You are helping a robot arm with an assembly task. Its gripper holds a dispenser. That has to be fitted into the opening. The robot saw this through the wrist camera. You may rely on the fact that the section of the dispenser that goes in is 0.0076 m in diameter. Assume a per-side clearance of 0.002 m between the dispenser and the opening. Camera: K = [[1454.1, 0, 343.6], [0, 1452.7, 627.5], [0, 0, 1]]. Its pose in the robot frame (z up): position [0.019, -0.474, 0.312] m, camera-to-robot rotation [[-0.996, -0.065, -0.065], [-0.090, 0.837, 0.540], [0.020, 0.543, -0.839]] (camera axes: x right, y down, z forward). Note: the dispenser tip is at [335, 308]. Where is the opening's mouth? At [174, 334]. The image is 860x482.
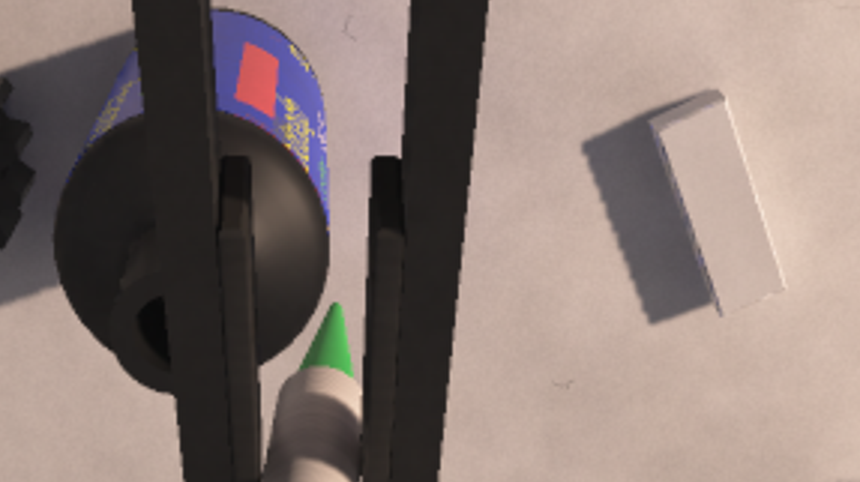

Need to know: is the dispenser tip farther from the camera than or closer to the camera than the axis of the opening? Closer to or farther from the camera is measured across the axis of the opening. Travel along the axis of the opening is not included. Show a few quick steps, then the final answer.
Tip at [335, 308], opening at [174, 334]
Gap along the axis ≈ 29.2 mm
Pushed straight in, it lands at [332, 230]
Its miss has a component of 121.6 px closer to the camera
Scale that way ≈ 7.05 px/mm
Offset = 121.6 / 7.05 = 17.2 mm
Final answer: Closer

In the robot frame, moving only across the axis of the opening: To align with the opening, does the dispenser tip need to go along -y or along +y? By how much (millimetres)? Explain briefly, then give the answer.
Move right ≈ -20.0 mm, along [-1.00, 0.04, 0.00]
Move farther from the camera ≈ 17.3 mm, along [0.04, 1.00, 0.00]
y: -20.0 × 0.04 + 17.3 × 1.0 = 16.5 mm
Final answer: +y, 16.5 mm

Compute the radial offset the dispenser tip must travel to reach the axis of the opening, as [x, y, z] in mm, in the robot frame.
[20.7, 16.5, 0.0]

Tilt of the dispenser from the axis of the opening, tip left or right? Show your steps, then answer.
Tip at [335, 308]
30 mm back along its center line: [316, 442]
If it were straight, that would be at [340, 415]
The difference has a component of 20.3 px left
At about 9.91 px/mm, that's 20.3 / 9.91 = 2.0 mm
Its rear end leans asin(2.0 / 30) = 4° that way, so its tip points right
Final answer: Right

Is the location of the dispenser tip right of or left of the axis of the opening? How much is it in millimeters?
Right, 20.0 mm

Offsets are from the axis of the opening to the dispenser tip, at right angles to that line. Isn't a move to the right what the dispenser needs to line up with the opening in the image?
No

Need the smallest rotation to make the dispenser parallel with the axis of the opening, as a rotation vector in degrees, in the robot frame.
[6, -4, 0]

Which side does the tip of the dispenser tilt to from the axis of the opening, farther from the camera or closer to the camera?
Closer
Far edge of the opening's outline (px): [172, 372]
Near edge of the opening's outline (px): [177, 294]
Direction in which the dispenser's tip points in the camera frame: [0.06, -0.62, 0.78]
